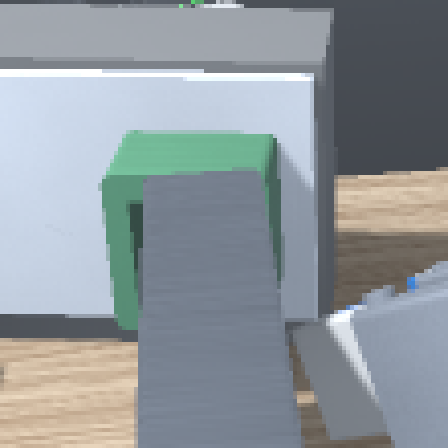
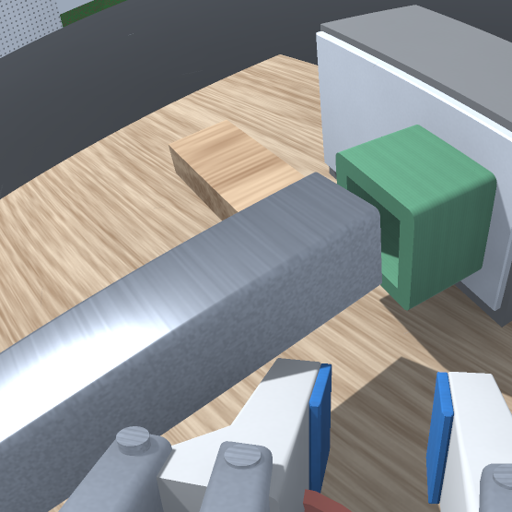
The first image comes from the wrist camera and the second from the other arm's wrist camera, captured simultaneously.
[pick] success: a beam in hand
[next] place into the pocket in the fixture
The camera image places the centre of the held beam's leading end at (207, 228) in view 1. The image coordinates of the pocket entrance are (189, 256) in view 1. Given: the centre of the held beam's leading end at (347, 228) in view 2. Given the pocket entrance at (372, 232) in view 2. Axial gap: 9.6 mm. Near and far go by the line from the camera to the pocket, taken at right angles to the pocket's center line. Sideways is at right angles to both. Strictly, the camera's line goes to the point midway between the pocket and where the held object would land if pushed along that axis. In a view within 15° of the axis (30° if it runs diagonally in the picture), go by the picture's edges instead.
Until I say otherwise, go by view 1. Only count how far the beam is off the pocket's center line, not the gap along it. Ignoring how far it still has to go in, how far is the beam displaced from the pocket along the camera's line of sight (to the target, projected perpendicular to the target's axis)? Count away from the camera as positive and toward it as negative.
-10.6 mm
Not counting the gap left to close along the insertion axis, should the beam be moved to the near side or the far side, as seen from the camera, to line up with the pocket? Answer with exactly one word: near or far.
far
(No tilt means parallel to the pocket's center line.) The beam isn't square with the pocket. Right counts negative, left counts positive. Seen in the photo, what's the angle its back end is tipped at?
-8°
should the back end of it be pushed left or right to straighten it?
left
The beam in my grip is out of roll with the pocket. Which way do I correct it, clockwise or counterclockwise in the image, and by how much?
Clockwise, by 2°.
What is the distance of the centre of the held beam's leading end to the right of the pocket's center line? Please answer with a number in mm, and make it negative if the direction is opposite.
1.5
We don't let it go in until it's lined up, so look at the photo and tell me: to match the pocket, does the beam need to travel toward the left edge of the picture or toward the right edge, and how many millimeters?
Toward the left edge, 1.5 mm
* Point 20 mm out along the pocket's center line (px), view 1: (174, 303)
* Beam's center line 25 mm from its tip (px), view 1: (211, 289)
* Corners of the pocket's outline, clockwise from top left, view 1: (128, 201), (242, 203), (248, 309), (139, 307)
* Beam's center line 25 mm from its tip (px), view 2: (247, 289)
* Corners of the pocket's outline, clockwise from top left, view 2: (346, 175), (400, 220), (397, 288), (349, 241)
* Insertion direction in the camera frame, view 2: [0.82, -0.40, 0.41]
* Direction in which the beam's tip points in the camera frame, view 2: [0.72, -0.48, 0.49]
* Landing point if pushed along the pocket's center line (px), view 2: (385, 211)
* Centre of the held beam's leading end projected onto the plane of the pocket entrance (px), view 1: (214, 207)
